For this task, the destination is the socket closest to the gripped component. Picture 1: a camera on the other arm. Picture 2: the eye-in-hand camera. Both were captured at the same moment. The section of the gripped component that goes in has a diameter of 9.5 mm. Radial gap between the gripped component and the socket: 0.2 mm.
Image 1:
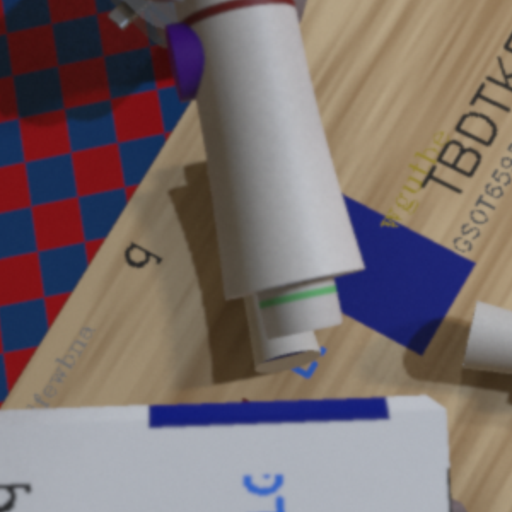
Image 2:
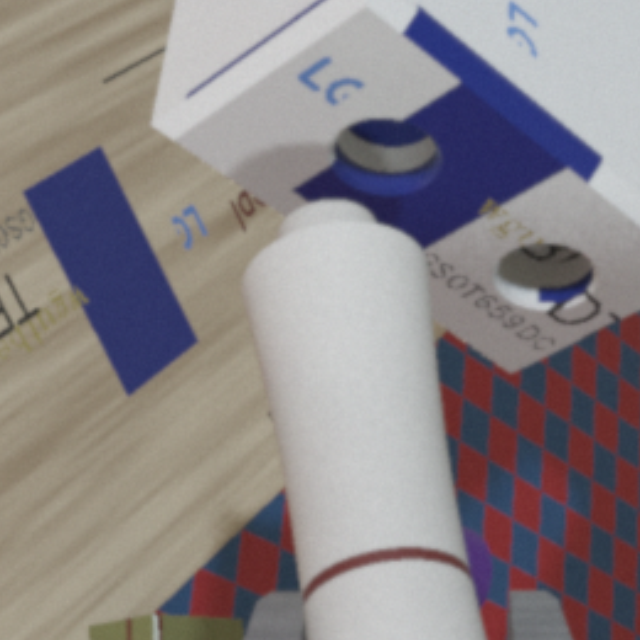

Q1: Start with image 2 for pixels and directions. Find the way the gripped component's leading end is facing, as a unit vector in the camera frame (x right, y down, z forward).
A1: [-0.15, -0.83, 0.53]
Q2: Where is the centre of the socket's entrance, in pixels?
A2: (384, 157)
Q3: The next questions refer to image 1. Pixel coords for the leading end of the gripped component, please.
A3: (304, 331)
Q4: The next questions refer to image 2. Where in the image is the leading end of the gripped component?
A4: (326, 231)
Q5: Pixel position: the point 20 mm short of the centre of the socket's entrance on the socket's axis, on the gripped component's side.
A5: (368, 322)
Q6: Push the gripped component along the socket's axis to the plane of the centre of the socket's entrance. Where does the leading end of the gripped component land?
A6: (335, 154)
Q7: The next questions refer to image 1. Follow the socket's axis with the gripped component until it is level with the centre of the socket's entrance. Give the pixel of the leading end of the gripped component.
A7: (308, 411)
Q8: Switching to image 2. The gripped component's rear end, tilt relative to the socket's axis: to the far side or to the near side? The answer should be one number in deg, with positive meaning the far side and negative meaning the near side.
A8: +1
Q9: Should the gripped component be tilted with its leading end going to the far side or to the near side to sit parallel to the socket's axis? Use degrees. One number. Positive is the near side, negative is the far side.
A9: -1
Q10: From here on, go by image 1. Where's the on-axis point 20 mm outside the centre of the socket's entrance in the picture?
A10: (275, 244)
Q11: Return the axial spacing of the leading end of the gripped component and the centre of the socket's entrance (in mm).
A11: 10
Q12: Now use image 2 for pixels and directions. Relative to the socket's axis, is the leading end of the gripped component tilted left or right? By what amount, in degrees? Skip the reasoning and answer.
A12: 13° left
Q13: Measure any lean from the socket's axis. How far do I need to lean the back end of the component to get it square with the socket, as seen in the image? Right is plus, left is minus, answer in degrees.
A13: -13°
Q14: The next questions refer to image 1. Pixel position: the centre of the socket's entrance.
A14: (282, 410)
